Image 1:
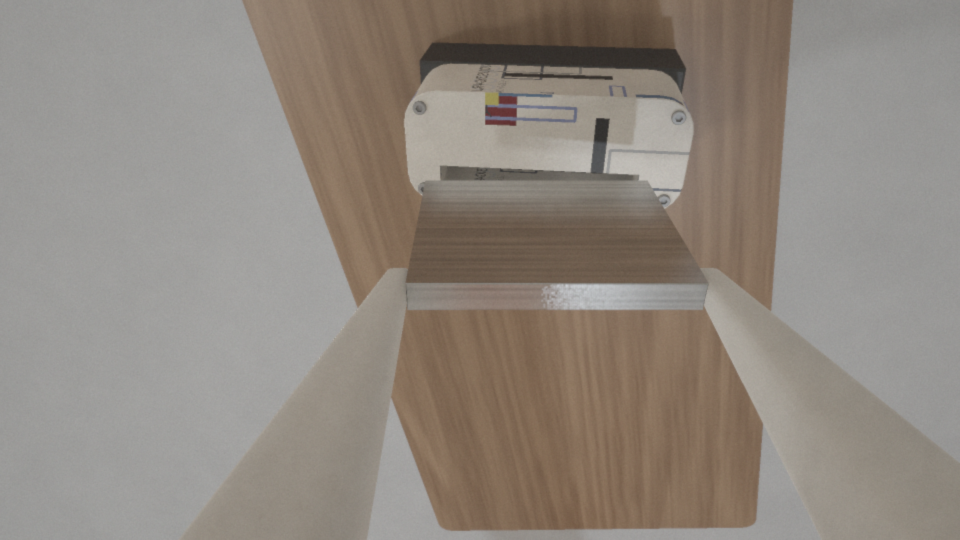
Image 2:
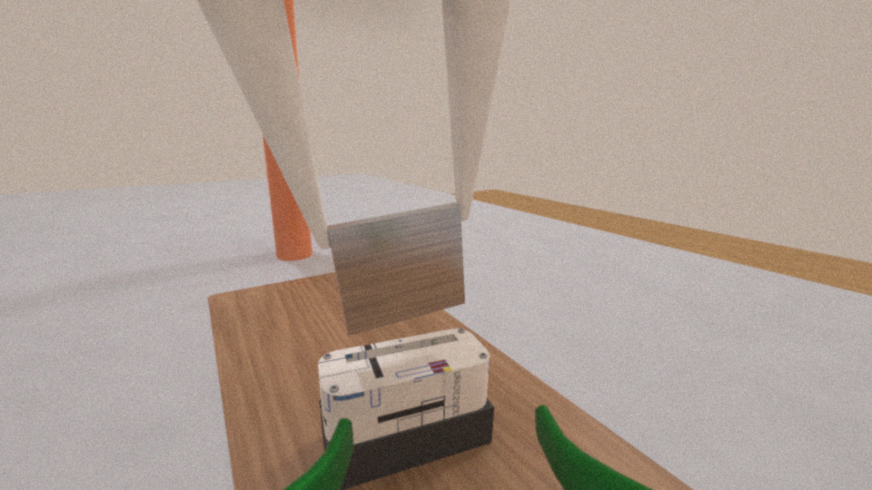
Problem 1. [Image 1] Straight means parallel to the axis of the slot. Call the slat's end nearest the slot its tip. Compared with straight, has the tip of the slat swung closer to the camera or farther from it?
farther
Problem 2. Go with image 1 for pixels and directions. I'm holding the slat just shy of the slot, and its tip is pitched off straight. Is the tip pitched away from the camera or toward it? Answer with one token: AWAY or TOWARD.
AWAY
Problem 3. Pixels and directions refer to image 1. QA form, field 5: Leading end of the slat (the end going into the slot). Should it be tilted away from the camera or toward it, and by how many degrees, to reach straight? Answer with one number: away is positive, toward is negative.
-4°
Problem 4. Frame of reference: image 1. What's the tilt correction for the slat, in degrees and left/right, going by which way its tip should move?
7° right
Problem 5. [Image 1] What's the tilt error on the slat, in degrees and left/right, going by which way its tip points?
7° left
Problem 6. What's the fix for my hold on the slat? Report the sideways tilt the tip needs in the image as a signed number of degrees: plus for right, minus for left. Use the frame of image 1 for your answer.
7°
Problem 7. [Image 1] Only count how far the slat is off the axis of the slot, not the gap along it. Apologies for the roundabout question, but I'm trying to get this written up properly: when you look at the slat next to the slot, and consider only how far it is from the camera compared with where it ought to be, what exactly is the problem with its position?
It's too close to the camera
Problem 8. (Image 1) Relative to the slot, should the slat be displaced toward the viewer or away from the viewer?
Away from the viewer
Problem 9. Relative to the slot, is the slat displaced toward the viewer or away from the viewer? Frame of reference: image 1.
Toward the viewer
